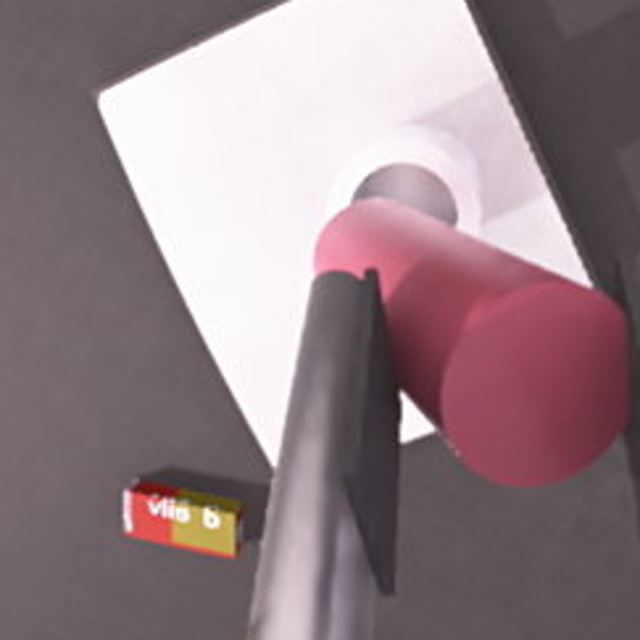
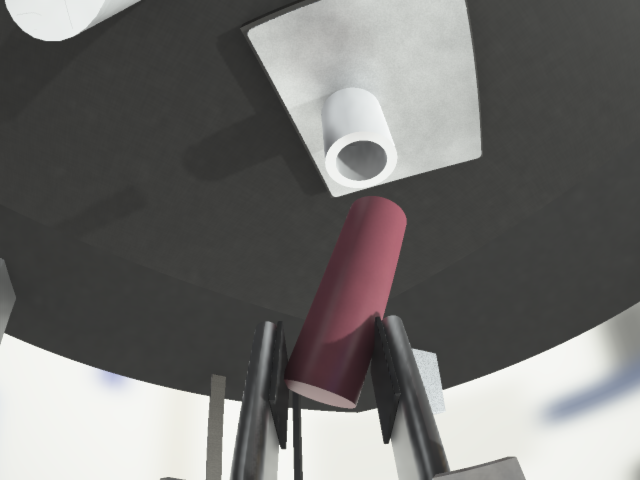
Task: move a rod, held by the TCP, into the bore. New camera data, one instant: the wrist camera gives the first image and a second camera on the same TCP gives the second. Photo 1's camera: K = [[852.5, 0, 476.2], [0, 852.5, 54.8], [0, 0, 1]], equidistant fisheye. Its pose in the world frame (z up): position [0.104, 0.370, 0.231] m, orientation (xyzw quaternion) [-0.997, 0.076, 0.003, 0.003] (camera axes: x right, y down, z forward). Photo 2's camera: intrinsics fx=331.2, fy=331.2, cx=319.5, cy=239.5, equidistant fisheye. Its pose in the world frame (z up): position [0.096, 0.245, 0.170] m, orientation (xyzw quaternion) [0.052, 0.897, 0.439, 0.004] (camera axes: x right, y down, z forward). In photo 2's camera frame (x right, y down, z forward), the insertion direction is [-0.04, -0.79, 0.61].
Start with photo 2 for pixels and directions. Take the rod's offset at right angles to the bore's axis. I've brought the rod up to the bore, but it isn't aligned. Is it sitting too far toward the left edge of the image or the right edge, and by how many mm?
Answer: The right edge, 2 mm
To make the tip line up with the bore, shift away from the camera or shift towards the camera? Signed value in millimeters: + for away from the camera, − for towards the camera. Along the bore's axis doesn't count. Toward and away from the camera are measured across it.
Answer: 1
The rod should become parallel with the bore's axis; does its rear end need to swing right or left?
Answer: right
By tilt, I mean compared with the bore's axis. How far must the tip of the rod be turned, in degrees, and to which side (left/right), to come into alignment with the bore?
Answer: 21 degrees, left
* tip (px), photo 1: (375, 261)
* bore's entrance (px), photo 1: (402, 216)
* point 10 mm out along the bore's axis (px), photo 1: (398, 225)
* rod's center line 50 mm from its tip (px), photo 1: (481, 341)
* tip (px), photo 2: (377, 217)
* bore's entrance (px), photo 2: (361, 161)
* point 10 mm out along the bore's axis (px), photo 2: (364, 176)
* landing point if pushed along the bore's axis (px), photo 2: (365, 159)
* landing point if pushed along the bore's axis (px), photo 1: (395, 222)
